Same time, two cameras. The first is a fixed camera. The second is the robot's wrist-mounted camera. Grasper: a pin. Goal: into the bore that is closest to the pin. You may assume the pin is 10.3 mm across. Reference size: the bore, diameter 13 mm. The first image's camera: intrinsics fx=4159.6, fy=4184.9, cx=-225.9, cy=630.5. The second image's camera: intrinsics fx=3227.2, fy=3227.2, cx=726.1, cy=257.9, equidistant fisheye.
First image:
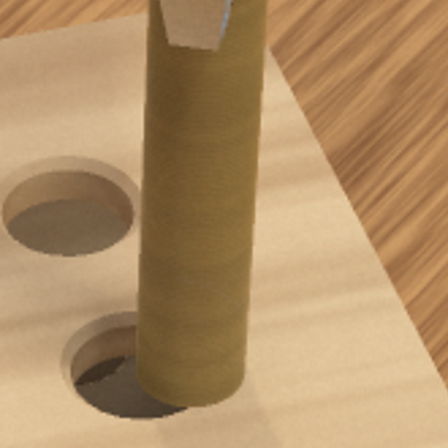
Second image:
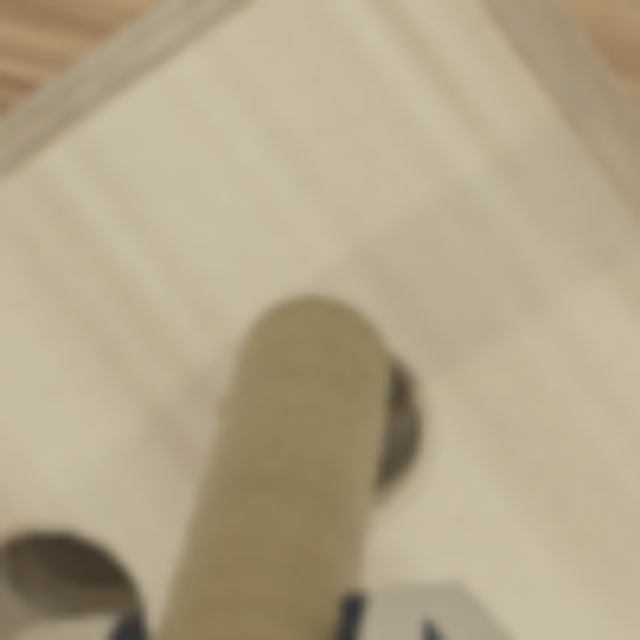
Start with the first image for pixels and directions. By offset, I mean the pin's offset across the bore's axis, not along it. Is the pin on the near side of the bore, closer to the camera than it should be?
Yes
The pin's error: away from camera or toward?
Toward the camera.
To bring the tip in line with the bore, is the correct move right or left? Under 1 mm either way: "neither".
left
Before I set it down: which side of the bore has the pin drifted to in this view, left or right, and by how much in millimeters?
Right, 5 millimeters
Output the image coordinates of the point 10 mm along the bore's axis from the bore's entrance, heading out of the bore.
[142, 284]
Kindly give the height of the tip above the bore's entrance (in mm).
0 mm
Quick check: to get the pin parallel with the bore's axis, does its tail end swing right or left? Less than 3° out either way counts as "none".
none
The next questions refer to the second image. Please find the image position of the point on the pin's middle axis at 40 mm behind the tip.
[263, 600]
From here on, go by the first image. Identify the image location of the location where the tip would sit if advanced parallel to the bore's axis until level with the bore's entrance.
[190, 370]
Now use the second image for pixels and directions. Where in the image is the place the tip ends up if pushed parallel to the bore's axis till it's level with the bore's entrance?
[314, 368]
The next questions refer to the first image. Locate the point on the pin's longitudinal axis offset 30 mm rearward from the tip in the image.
[202, 120]
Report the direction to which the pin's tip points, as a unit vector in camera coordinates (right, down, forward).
[0.04, 0.69, 0.72]
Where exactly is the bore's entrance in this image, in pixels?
[139, 364]
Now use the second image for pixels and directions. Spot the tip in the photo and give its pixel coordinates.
[314, 369]
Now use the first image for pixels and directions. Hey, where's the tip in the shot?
[190, 369]
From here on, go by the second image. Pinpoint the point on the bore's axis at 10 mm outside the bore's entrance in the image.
[316, 488]
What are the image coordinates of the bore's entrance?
[326, 436]
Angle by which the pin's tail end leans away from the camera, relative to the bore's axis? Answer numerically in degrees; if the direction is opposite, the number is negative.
0
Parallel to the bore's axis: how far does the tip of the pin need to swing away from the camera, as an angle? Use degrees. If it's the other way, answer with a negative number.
0
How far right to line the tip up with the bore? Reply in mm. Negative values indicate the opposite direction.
2
